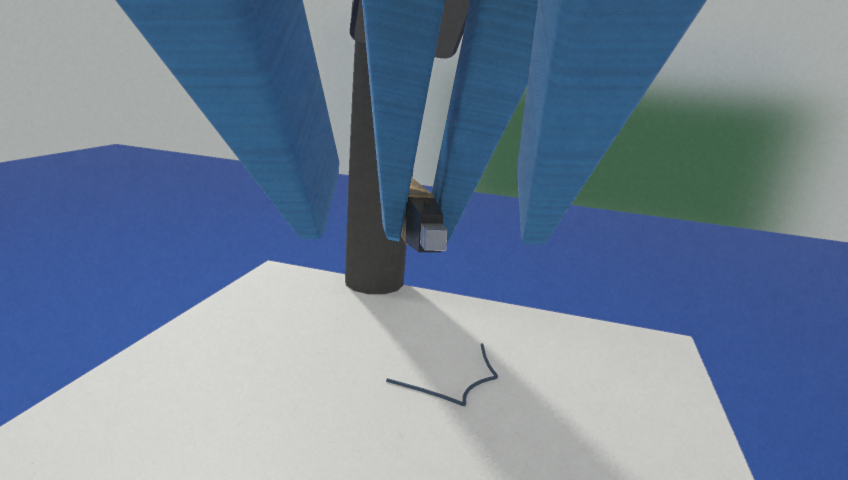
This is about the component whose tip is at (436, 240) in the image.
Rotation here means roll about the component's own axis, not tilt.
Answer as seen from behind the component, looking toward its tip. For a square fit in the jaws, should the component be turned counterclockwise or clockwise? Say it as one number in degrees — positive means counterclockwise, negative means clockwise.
8.1
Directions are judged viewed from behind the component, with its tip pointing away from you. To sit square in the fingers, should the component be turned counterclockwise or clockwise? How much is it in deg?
8.1° counterclockwise
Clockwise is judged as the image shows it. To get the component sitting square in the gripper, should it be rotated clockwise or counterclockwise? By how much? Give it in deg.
8.1° clockwise
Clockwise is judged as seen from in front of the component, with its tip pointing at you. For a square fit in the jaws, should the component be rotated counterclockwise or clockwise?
Clockwise
